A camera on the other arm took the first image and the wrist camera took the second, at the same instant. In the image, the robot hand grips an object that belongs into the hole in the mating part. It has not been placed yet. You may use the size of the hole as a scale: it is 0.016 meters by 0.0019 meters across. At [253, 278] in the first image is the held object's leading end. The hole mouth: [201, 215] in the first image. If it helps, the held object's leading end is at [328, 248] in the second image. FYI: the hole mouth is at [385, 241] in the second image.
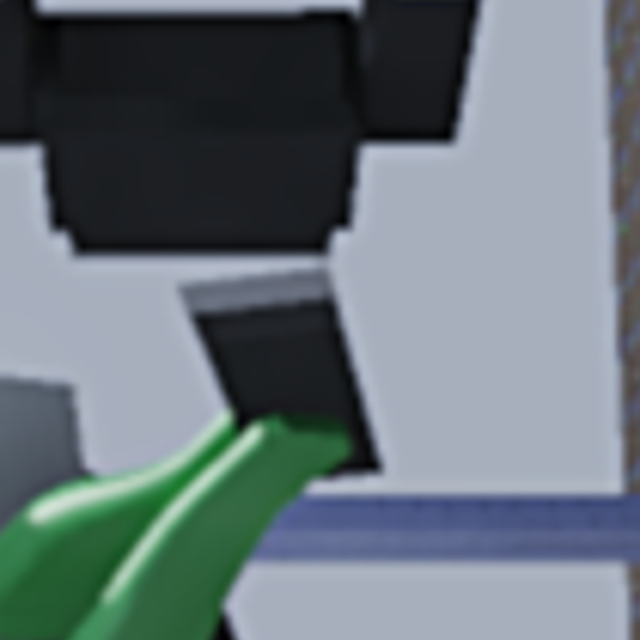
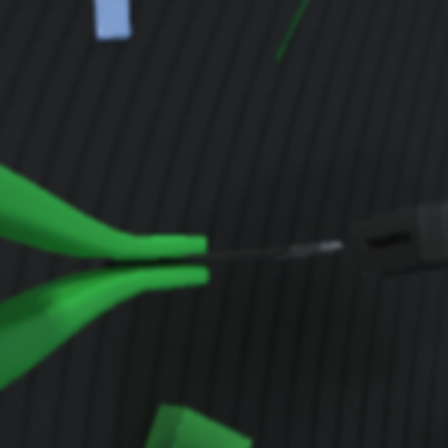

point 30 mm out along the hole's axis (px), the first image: [201, 373]
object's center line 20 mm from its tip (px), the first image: [286, 378]
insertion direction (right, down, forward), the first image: [0.01, -0.52, -0.85]
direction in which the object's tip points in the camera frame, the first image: [-0.20, -0.52, -0.83]
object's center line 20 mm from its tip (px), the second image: [229, 256]
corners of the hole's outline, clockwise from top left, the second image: [363, 241], [408, 230], [409, 241], [364, 250]
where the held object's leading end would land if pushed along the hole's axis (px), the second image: [371, 246]
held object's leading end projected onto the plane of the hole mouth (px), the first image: [255, 219]

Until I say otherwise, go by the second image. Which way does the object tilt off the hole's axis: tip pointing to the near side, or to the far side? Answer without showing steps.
near side

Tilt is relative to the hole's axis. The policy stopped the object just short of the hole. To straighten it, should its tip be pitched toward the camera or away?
Its tip should be pitched away from the camera.

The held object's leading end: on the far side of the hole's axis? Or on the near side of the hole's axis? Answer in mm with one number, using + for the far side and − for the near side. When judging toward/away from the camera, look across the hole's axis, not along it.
5

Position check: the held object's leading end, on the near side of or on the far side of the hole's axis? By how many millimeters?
far side, 5 mm

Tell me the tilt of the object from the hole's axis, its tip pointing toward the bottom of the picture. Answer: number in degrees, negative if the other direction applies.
-2

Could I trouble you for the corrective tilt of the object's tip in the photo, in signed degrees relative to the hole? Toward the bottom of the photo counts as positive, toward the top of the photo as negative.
+2°

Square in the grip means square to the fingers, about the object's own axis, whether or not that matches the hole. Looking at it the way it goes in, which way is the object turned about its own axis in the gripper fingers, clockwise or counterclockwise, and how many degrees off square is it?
7° counterclockwise

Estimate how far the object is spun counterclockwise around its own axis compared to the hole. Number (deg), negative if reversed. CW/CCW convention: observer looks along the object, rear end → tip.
-1
